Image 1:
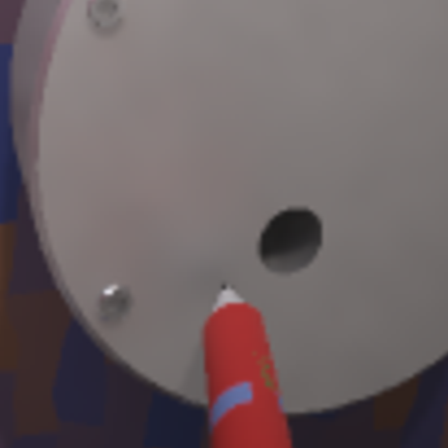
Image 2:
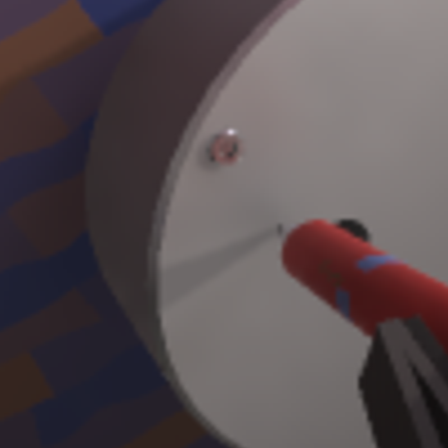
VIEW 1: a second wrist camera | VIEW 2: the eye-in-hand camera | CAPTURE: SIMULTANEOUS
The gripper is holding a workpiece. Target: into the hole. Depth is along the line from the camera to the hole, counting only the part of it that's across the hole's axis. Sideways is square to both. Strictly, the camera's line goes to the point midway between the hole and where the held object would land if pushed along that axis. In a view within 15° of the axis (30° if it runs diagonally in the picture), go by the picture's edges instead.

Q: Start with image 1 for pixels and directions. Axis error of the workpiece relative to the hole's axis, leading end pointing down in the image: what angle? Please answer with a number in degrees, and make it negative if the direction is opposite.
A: -2
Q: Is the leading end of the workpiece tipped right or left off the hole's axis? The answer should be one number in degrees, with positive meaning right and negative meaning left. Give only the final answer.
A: 10
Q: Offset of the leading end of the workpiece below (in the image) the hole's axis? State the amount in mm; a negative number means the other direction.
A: 7.4
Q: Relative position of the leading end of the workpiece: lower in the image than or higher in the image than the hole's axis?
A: lower
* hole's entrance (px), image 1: [291, 241]
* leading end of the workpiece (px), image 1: [224, 286]
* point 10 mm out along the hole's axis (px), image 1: [308, 259]
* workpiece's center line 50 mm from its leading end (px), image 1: [248, 425]
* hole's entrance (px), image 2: [339, 251]
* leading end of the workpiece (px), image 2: [280, 228]
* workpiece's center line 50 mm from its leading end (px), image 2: [380, 295]
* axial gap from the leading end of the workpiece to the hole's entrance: 0.2 mm
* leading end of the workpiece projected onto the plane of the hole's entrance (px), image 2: [279, 228]
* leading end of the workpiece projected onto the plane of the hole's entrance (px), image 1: [224, 285]
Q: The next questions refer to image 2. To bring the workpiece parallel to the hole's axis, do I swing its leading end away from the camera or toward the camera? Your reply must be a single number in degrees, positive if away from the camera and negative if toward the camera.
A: -10
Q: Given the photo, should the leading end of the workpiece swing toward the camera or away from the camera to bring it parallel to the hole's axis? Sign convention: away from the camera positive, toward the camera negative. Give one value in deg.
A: -10
